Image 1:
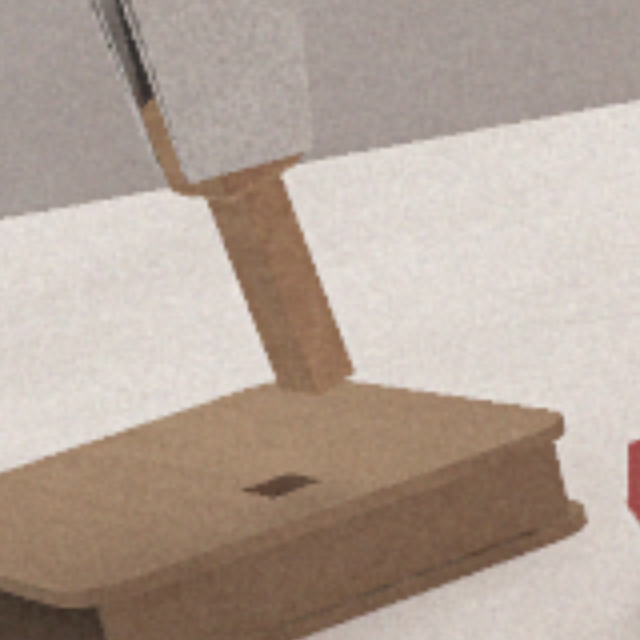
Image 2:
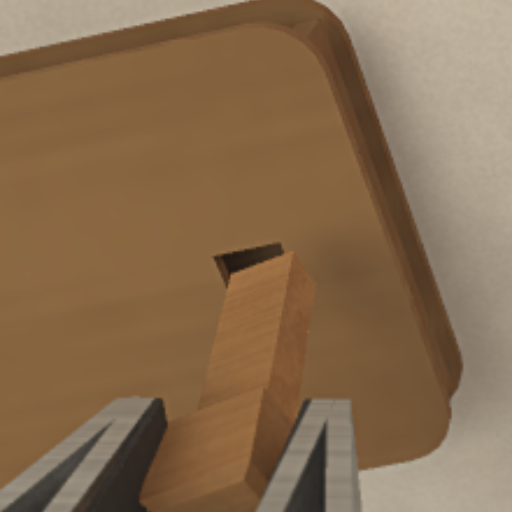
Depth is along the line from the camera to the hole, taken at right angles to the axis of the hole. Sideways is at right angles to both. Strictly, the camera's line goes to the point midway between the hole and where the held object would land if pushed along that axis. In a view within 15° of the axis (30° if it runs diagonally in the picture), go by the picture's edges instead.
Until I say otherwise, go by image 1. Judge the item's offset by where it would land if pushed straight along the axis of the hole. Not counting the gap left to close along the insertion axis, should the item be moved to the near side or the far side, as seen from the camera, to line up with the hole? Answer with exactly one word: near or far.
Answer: far
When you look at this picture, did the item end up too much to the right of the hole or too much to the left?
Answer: right
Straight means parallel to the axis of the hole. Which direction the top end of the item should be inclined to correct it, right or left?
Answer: It should be inclined to the right.
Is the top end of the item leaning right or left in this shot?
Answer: Left.
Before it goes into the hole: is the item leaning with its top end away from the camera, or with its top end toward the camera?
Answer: toward
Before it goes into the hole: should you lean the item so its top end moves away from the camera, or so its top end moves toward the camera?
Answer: away
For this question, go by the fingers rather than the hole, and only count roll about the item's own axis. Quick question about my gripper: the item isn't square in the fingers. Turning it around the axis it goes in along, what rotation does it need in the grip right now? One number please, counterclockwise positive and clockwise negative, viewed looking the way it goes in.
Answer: -21°
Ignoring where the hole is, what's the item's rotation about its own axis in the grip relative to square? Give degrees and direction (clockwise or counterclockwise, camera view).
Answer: 21° counterclockwise
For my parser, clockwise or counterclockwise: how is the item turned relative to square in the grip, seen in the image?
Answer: counterclockwise
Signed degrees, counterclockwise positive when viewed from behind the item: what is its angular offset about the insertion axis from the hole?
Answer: +7
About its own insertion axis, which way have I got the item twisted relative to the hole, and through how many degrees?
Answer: Counterclockwise, through 7 degrees.
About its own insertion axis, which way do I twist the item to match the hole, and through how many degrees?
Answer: Clockwise, through 7 degrees.
